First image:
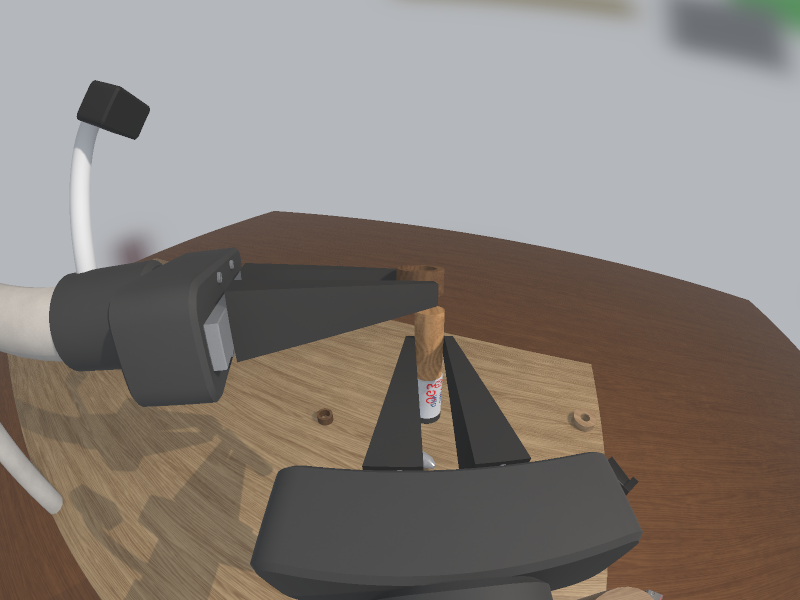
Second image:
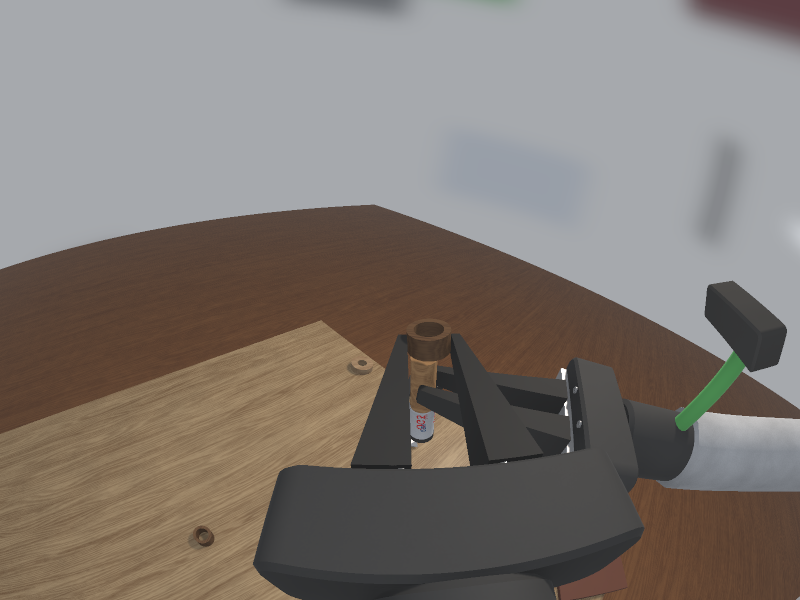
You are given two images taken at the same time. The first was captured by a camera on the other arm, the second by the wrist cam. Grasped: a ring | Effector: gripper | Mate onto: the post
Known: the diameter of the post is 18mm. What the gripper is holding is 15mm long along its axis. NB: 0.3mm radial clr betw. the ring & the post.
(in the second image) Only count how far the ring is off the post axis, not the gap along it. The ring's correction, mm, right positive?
-3 mm

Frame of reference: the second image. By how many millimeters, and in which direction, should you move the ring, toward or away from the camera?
7 mm away from the camera

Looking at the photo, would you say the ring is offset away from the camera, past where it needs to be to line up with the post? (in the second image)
No

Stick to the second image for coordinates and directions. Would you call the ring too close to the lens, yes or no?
Yes

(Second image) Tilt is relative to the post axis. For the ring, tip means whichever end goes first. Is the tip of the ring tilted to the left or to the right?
The tip is tilted to the right.
